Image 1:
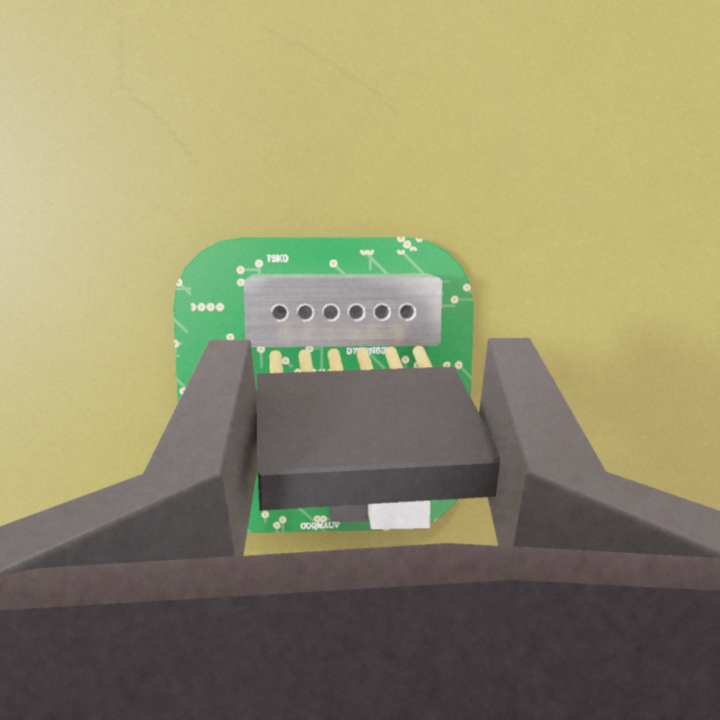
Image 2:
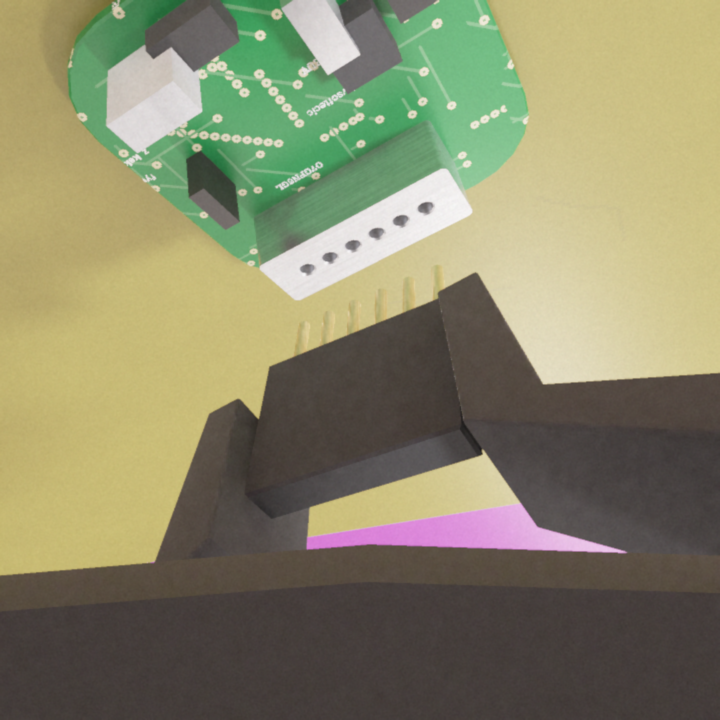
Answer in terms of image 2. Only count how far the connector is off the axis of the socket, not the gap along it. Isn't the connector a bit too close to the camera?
Yes
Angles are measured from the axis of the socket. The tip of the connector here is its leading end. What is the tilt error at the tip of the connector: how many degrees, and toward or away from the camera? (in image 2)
15.8° away from the camera
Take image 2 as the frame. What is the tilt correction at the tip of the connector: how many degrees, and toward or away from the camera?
15.8° toward the camera
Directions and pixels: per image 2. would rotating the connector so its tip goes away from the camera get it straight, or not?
no
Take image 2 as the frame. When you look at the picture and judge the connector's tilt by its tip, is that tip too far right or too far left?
The tip is too far right.
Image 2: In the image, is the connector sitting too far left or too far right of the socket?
Left
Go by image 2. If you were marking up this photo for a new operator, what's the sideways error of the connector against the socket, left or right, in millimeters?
Left, 1.3 mm
